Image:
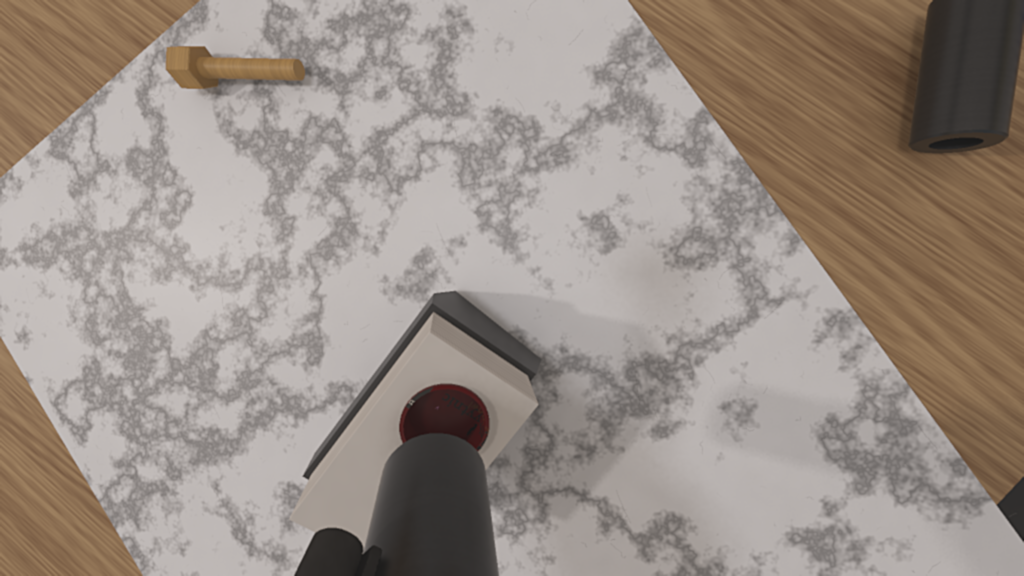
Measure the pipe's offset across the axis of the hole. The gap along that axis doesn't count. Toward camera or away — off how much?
3.7 mm toward the camera.
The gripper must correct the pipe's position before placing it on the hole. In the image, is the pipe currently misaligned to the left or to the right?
To the left
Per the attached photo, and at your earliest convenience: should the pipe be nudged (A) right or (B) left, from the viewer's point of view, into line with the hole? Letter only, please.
A
